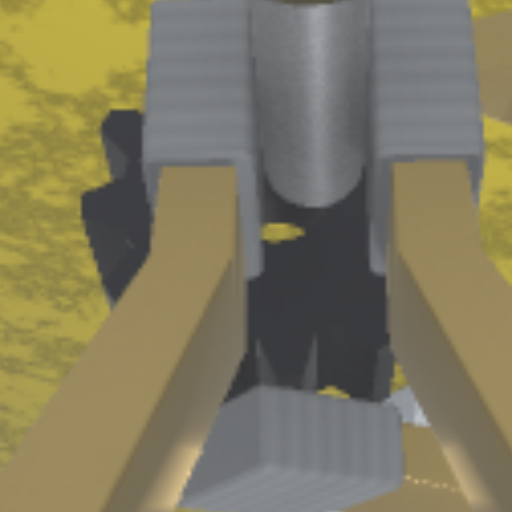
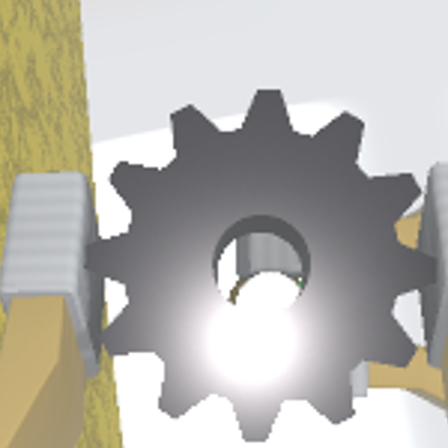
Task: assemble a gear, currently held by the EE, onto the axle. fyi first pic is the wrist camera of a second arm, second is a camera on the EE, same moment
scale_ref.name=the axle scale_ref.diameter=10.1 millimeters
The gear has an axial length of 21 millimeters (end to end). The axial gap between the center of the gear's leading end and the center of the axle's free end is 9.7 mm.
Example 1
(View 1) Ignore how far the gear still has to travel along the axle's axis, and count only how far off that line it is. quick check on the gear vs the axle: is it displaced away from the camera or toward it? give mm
away from the camera, 2 mm

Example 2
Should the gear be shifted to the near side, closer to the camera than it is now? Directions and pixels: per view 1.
Yes

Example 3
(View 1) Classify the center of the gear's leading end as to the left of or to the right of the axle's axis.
left
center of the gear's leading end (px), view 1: (274, 191)
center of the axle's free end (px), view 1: (313, 162)
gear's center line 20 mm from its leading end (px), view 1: (277, 263)
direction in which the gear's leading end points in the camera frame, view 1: [0.01, -0.48, -0.88]
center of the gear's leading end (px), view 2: (260, 274)
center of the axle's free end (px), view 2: (270, 306)
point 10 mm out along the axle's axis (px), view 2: (270, 305)
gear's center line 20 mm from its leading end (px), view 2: (261, 264)
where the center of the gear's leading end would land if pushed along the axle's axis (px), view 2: (260, 277)
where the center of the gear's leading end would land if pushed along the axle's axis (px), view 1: (271, 151)

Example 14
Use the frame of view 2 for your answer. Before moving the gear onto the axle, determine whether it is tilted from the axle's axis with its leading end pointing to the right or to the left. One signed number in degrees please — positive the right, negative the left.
-0.6

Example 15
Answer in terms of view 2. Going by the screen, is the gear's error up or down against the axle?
The error is up on the screen.

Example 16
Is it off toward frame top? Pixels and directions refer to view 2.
Yes
